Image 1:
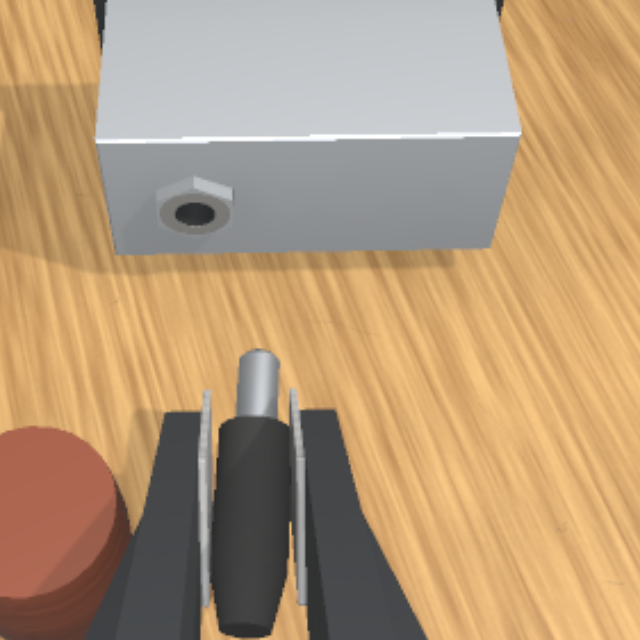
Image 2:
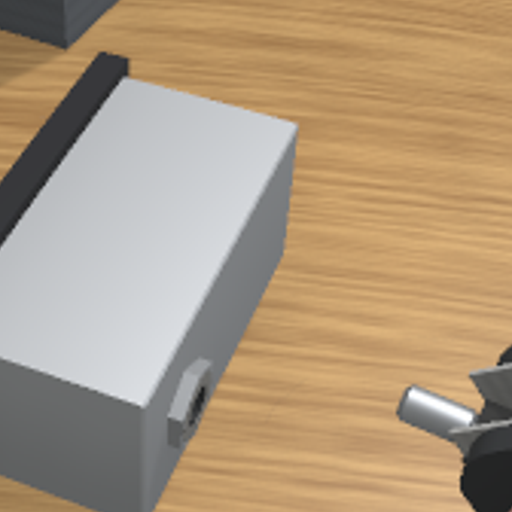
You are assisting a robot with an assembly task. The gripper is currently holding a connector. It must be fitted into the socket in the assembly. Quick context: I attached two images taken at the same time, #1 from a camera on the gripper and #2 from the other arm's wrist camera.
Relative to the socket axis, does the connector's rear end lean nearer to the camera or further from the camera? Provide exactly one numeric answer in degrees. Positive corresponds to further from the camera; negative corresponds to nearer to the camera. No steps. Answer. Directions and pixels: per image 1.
0

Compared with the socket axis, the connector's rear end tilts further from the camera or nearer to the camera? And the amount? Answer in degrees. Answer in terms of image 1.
0 deg

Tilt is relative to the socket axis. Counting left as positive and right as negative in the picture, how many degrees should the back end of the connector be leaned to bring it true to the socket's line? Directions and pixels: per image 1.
-4°

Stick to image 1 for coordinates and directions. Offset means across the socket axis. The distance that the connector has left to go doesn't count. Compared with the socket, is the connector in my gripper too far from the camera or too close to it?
It's too close to the camera.

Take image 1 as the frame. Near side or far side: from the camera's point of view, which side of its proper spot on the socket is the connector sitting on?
Near side
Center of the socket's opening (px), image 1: (195, 214)
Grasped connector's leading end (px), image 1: (259, 355)
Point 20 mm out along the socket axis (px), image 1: (193, 329)
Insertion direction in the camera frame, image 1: [-0.01, -0.79, 0.62]
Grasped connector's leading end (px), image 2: (401, 400)
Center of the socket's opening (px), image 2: (197, 405)
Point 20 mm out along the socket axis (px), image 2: (329, 452)
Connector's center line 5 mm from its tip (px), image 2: (434, 413)
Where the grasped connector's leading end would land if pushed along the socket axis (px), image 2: (222, 339)
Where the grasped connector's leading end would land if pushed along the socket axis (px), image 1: (255, 194)
